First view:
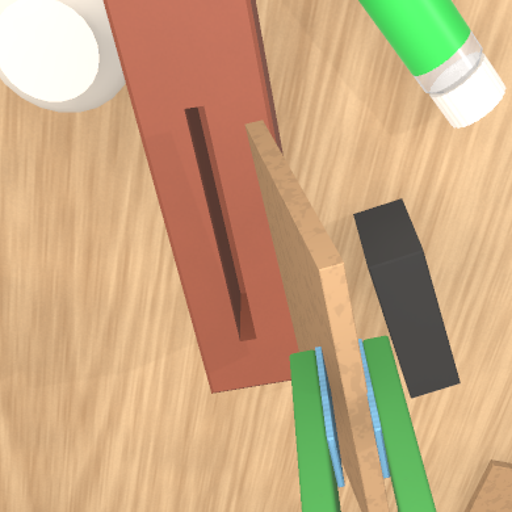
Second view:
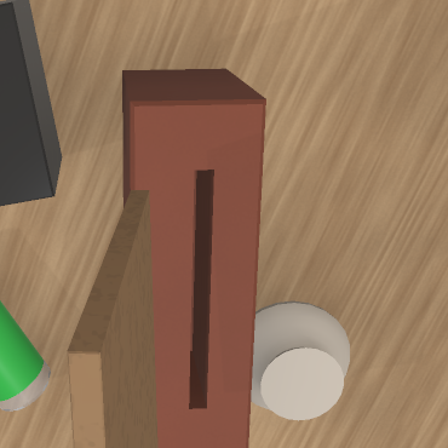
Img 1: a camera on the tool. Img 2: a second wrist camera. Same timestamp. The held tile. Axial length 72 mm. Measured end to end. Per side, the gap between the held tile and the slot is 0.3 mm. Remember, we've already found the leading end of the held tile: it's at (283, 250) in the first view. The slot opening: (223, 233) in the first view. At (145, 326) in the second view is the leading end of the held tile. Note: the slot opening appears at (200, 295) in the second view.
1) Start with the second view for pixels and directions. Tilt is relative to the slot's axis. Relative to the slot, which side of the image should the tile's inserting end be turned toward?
Left
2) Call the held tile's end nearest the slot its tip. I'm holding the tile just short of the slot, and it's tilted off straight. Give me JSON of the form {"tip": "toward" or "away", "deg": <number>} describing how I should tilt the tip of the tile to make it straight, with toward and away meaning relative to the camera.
{"tip": "toward", "deg": 4}
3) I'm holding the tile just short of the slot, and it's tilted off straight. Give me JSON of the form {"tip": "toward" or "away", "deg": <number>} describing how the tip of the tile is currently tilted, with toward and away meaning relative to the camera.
{"tip": "away", "deg": 4}
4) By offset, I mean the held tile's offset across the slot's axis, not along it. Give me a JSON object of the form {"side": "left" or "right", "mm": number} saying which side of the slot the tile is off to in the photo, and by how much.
{"side": "left", "mm": 15}
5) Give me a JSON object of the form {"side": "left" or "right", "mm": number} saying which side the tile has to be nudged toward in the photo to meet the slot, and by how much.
{"side": "right", "mm": 15}
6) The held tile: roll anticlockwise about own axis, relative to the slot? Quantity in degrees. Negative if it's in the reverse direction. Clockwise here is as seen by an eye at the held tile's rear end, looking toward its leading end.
+2
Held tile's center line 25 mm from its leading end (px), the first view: (305, 299)
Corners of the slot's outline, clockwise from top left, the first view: (184, 108), (203, 105), (256, 338), (240, 341)
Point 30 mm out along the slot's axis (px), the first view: (220, 287)
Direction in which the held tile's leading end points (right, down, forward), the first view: [-0.28, -0.54, 0.79]
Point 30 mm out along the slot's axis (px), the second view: (221, 360)
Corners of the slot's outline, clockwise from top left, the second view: (194, 170), (214, 169), (206, 408), (189, 409)
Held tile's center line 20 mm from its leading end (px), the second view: (136, 372)
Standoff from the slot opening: 15 mm
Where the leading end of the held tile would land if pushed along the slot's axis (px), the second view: (141, 296)
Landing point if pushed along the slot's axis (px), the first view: (281, 225)
